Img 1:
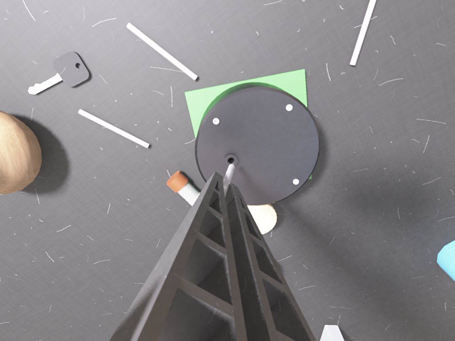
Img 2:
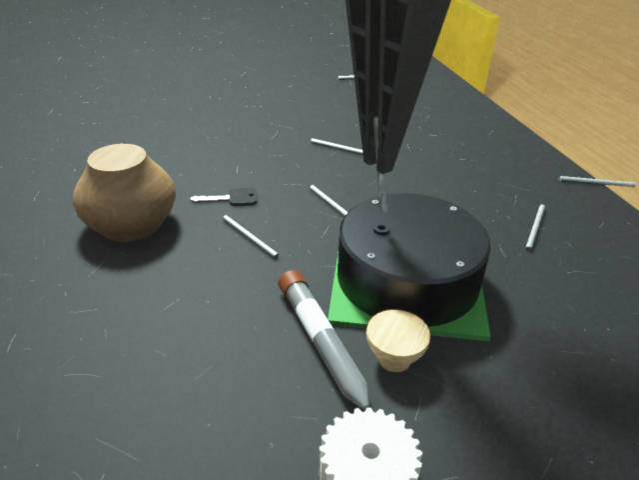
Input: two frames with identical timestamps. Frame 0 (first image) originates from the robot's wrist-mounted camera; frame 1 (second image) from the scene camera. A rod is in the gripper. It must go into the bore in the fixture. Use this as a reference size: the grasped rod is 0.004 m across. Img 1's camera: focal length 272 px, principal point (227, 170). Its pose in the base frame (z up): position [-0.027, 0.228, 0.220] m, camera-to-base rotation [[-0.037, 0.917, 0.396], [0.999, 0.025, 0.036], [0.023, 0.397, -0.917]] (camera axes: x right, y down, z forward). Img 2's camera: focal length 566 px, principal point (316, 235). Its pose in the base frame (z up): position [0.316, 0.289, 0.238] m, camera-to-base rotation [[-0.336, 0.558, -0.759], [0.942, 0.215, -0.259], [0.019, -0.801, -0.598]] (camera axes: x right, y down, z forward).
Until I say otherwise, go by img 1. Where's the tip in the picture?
(231, 167)

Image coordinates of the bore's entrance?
(231, 160)

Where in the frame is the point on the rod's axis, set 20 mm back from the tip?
(227, 178)

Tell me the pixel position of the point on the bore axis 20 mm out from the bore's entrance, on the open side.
(232, 172)

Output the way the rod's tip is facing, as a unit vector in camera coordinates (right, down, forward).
[0.14, -0.36, 0.92]

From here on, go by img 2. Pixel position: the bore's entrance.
(381, 227)

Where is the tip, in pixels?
(383, 211)

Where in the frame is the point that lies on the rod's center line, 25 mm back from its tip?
(380, 172)

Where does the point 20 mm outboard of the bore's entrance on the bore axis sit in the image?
(384, 199)

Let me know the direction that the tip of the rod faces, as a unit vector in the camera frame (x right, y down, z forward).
[0.13, 0.84, 0.53]

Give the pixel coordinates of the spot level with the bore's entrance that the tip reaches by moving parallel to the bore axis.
(381, 227)

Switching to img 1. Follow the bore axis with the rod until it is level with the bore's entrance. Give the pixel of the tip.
(231, 160)

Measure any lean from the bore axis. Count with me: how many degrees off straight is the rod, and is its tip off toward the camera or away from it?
3 degrees, away from the camera.

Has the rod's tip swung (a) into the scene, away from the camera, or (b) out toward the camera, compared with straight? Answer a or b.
a

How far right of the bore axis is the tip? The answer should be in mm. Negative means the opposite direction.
0

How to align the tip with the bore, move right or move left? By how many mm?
0 mm

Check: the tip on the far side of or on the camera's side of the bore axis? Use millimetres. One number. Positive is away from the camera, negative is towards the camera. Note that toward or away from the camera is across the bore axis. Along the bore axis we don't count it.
0

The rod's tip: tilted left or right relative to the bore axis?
right

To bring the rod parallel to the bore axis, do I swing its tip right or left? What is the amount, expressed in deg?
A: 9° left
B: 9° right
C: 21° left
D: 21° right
A

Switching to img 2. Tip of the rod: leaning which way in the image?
Right
